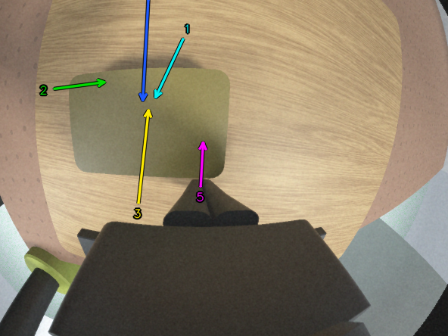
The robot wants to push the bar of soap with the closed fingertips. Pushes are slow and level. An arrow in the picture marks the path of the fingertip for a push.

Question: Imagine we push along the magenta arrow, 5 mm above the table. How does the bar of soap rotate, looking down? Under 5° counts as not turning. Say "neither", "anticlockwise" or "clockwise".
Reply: anticlockwise
